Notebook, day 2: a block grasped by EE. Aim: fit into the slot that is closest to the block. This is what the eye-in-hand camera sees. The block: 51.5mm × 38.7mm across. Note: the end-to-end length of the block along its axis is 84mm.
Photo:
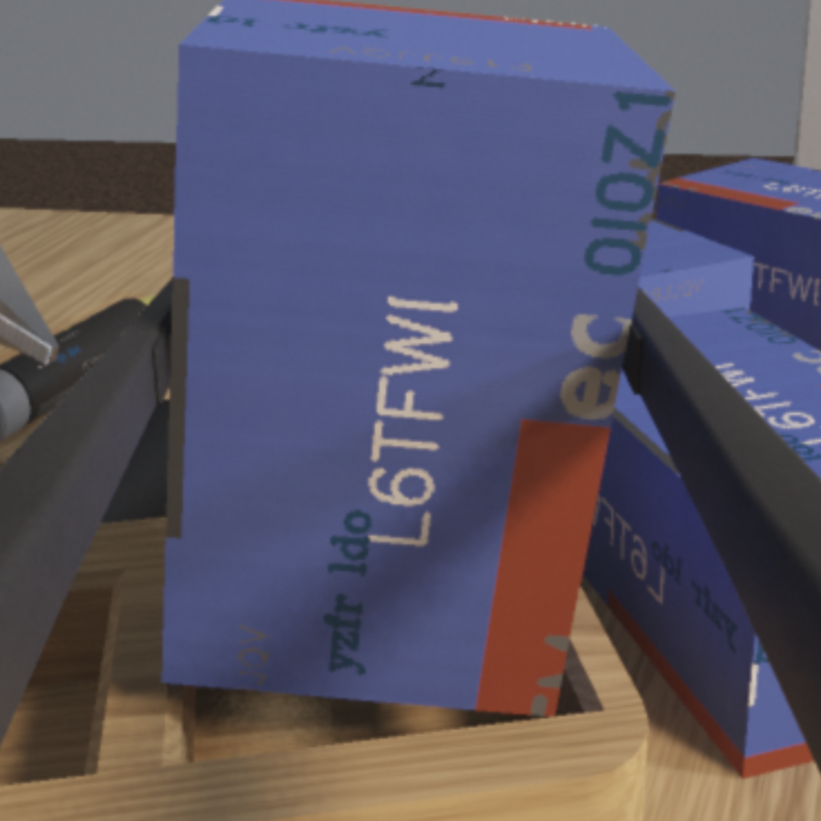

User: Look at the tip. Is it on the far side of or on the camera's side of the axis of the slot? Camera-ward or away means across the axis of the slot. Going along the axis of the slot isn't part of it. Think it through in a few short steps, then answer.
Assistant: Tip at (363,601), slot at (366,628)
Gap along the axis ≈ 5.6 mm
Pushed straight in, it lands at (364,634)
Its miss has a component of 5.3 px towards the camera
Scale that way ≈ 4.26 px/mm
Offset = 5.3 / 4.26 = 1.2 mm
So: camera's side
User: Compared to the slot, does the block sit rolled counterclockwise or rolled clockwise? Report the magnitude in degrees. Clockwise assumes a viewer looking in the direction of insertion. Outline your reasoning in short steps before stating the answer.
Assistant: Across its tip, its midline runs from (188,585) to (536,616)
Matched to the slot, that would run from (185,604) to (531,598)
So it's rolled about 9° clockwise
So: clockwise, 9°
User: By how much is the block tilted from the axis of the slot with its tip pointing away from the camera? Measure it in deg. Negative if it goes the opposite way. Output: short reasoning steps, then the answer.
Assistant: If it were straight, the block would be seen about 55° from end-on
It's seen about 51° from end-on
Its tail end leans 55 - 51 = 4° towards the camera, so its tip points away from the camera
So: 4
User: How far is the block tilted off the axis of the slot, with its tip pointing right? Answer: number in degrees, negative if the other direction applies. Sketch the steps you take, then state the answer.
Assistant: Tip at (363,601)
50 mm back along its center line: (396,291)
If it were straight, that would be at (350,280)
The difference has a component of 44.5 px right
At about 7.55 px/mm, that's 44.5 / 7.55 = 5.9 mm
Its tail end leans asin(5.9 / 50) = 7° that way, so its tip points left
So: -7
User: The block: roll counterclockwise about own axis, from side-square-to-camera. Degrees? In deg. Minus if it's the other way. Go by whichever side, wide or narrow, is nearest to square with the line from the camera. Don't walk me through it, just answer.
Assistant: 2
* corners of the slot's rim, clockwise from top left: (187,568), (508,535), (585,702), (178,752)
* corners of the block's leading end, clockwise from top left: (210,508), (522,536), (554,717), (162,682)
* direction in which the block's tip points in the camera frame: [-0.09, 0.93, 0.36]
